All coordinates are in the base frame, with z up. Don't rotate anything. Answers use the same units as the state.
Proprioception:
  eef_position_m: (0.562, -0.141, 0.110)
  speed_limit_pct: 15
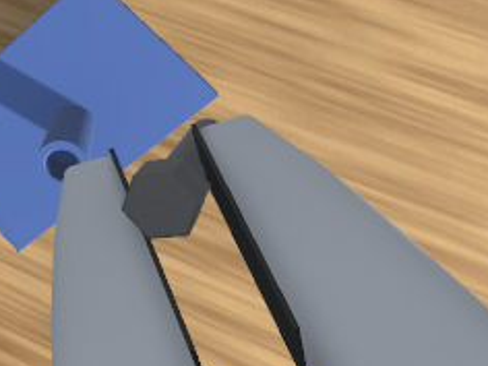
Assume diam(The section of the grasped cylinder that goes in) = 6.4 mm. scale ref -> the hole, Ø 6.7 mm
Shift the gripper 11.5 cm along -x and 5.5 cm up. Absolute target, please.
(0.447, -0.141, 0.165)
